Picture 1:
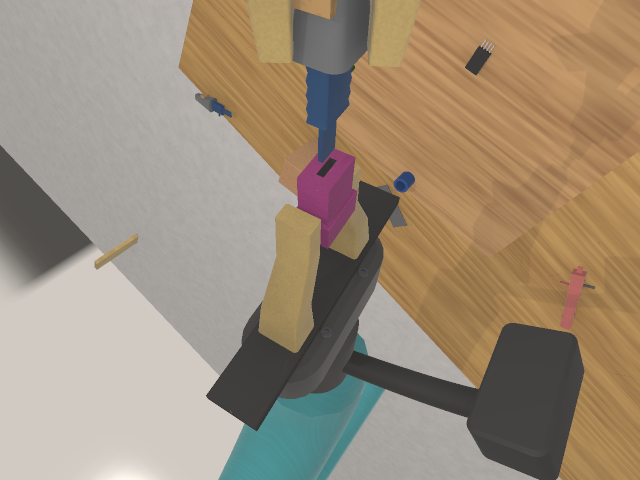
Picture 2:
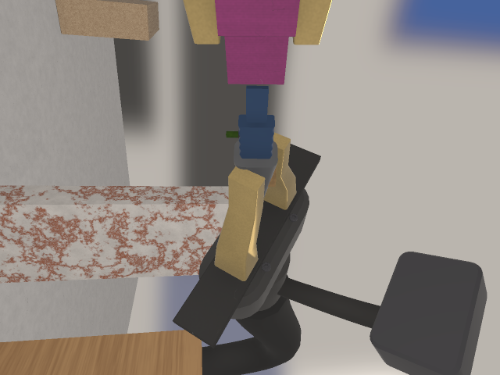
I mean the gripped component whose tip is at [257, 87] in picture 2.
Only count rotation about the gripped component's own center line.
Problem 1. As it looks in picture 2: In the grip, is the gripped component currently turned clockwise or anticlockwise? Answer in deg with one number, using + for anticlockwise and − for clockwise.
28
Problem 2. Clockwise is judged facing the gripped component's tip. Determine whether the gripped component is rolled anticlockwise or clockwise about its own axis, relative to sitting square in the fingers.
anticlockwise
